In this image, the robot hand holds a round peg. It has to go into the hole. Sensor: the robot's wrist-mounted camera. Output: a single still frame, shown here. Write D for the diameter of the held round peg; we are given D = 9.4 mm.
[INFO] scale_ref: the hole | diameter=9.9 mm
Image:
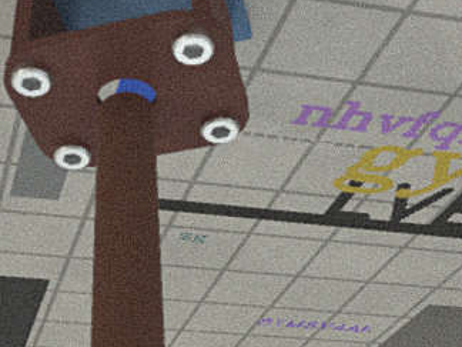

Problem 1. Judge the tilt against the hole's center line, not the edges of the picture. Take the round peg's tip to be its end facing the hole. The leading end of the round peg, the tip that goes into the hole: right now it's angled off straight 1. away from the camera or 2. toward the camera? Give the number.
1
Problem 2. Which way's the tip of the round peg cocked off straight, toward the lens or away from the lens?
Away
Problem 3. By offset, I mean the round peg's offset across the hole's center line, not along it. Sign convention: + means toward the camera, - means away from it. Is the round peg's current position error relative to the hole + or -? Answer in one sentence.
The error is -.
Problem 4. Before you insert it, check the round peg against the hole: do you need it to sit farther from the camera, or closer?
Closer
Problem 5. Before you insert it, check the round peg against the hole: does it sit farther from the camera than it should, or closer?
Farther
